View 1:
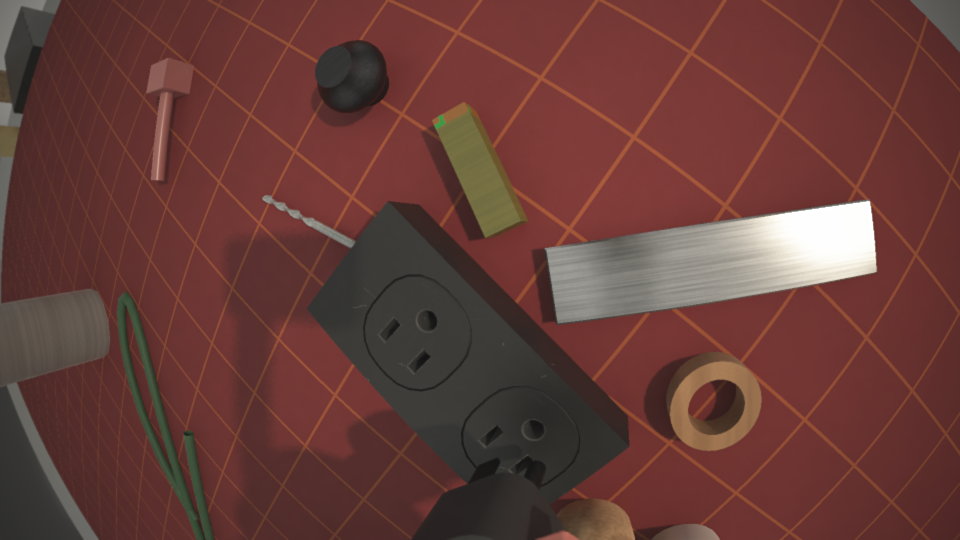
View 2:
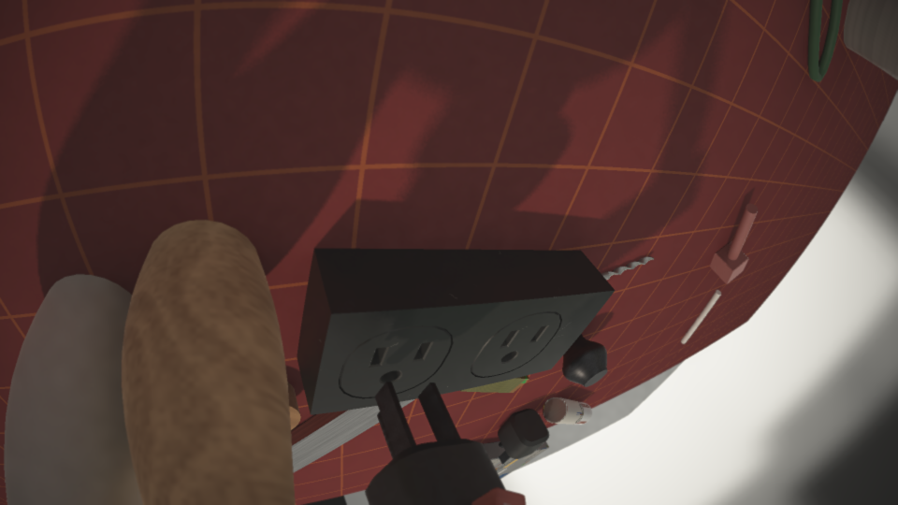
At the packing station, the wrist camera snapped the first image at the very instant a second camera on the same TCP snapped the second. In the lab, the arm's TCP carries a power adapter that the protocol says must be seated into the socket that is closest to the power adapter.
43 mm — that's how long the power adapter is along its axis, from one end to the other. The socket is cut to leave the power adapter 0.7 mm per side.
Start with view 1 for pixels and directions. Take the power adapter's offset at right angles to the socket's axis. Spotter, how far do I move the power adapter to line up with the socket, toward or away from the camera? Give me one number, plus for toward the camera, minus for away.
+3.1 mm
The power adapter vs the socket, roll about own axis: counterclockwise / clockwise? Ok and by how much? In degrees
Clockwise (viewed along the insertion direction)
Clockwise, 14 deg
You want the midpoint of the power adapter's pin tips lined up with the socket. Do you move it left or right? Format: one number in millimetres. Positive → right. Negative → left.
-3.6
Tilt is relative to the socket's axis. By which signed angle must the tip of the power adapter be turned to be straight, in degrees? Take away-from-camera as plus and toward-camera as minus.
+2°
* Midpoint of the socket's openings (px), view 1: [518, 442]
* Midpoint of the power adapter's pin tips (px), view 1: [518, 474]
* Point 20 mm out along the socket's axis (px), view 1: [501, 478]
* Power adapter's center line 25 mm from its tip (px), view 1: [492, 534]
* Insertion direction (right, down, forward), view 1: [0.29, -0.09, 0.95]
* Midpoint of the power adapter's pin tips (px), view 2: [395, 399]
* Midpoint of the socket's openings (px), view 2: [396, 365]
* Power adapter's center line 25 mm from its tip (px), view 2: [431, 490]
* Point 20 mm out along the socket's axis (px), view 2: [423, 430]
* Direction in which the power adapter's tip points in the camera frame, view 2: [-0.38, -0.63, 0.68]
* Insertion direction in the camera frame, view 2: [-0.39, -0.66, 0.64]
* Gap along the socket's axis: 10.9 mm
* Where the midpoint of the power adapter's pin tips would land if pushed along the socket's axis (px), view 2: [381, 365]
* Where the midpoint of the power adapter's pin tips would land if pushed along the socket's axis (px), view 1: [526, 455]
